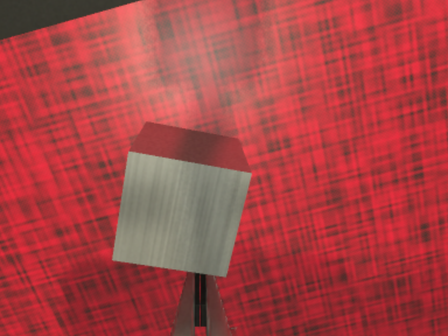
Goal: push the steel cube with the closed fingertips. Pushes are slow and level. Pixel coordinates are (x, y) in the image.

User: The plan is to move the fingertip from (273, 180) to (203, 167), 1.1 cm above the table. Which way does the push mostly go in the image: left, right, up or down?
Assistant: left

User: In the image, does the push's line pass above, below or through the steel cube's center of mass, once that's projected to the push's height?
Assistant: Above it

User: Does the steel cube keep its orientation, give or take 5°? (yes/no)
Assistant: no
